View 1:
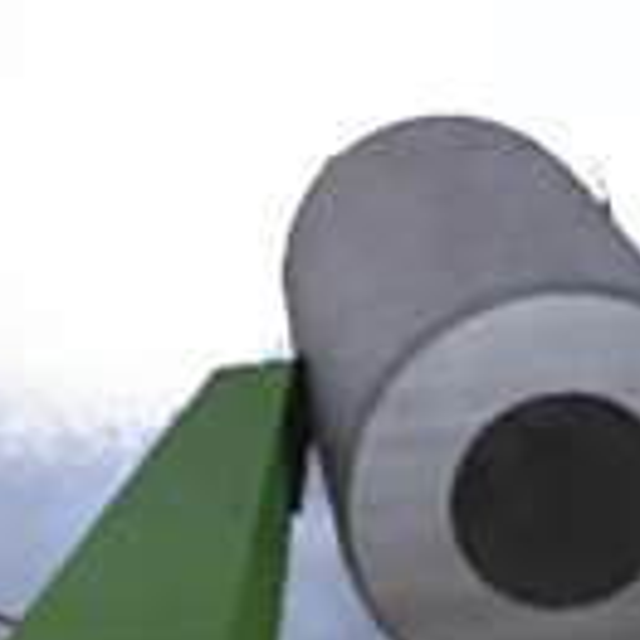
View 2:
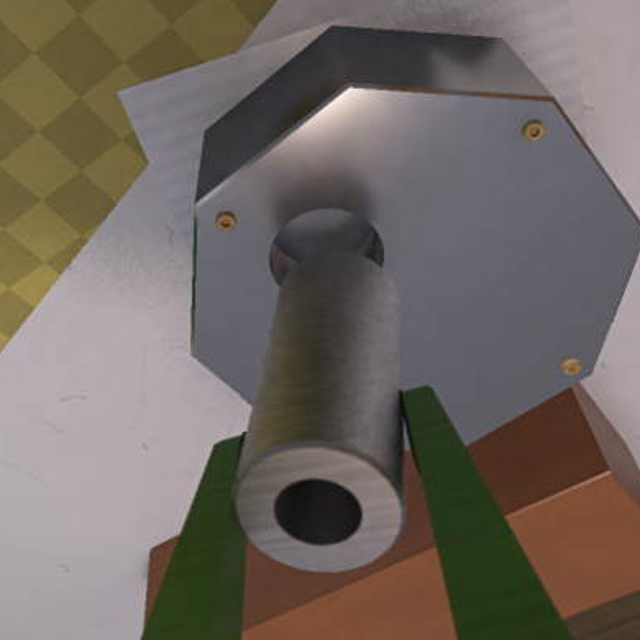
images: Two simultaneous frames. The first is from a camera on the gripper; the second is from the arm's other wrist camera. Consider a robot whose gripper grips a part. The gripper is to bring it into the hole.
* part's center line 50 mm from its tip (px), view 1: (540, 456)
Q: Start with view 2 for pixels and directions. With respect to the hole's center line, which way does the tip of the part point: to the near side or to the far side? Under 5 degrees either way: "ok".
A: far side
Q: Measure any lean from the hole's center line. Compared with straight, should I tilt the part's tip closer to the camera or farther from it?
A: Closer to the camera.
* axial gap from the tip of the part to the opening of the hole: 0.019 m
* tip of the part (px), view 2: (338, 304)
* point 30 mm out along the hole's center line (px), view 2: (338, 340)
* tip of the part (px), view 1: (445, 273)
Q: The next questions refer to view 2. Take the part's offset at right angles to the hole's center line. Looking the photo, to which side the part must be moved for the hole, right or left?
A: Left
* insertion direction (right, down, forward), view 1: [-0.06, -0.15, 0.99]
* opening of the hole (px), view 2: (326, 259)
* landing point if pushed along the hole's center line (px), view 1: (446, 252)
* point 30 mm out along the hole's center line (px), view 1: (459, 280)
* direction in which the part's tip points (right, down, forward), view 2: [0.12, -0.44, 0.89]
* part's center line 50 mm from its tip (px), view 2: (322, 469)
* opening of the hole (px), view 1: (459, 246)
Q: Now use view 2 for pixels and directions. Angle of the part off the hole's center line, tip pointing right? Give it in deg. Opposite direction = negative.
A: 7
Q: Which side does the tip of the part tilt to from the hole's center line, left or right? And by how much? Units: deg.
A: right, 7 degrees
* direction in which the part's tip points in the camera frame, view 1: [-0.17, -0.27, 0.95]
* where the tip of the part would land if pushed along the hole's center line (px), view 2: (330, 256)
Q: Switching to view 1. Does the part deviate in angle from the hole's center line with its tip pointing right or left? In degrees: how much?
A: left, 7 degrees
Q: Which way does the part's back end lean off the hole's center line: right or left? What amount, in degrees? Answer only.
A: right, 7 degrees
